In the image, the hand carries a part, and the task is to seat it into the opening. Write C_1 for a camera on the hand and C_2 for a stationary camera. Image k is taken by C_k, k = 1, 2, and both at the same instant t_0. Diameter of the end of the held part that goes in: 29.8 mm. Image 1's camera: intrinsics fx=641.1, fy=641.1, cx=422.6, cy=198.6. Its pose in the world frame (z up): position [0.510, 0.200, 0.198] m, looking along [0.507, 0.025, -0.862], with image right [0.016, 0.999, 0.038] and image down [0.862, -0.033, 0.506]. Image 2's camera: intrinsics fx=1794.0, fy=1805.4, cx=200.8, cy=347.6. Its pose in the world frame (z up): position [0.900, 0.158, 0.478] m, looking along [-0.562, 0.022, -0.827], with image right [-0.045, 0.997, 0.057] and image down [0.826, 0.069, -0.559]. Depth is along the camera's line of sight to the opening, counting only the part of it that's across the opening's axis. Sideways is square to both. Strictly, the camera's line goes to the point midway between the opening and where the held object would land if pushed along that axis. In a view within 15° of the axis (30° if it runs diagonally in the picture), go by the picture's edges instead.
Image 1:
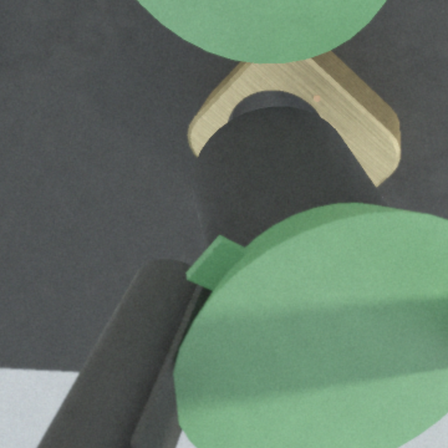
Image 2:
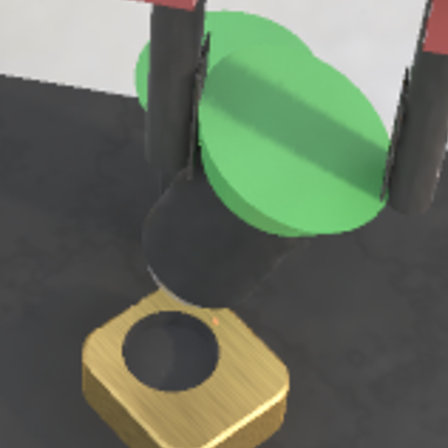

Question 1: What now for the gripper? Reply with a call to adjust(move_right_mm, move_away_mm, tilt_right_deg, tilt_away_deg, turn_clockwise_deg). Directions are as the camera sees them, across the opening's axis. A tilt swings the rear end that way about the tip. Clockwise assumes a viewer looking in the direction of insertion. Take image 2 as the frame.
adjust(-3.8, -8.3, -21, 3, 0)
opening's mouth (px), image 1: (277,137)
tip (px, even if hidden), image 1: (267,163)
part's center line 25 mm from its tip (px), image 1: (292,216)
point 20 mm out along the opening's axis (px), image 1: (265,168)
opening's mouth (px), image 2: (171,350)
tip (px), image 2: (190,264)
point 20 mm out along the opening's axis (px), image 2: (173,313)
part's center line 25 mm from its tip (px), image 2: (226,222)
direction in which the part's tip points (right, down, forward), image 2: [-0.41, 0.44, 0.80]
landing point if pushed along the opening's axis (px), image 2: (185,329)
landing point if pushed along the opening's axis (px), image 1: (287,111)

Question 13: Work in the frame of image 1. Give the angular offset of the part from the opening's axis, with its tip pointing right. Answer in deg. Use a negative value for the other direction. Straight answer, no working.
-21

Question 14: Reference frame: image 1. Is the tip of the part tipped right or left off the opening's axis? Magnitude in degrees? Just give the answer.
21° left
